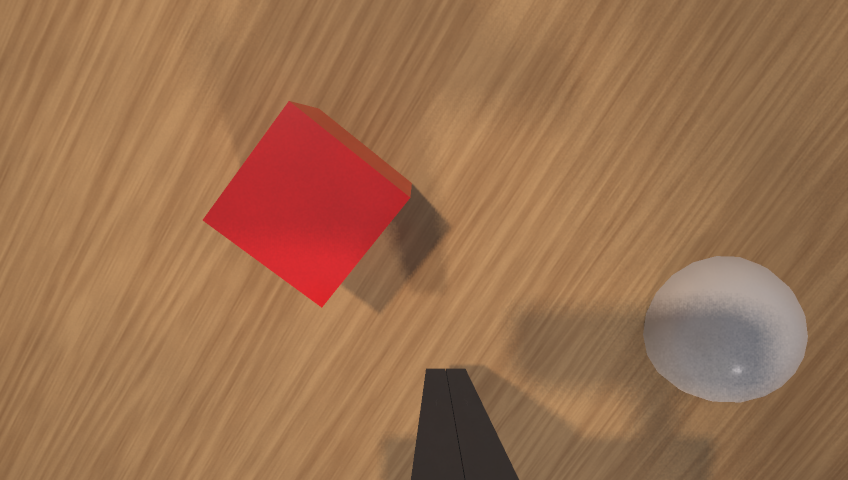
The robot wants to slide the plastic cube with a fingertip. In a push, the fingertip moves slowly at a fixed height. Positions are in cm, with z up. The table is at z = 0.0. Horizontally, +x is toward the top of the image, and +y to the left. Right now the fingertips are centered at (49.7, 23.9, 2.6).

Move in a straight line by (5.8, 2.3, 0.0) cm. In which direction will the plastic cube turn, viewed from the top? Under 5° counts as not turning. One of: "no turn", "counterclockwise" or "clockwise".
counterclockwise
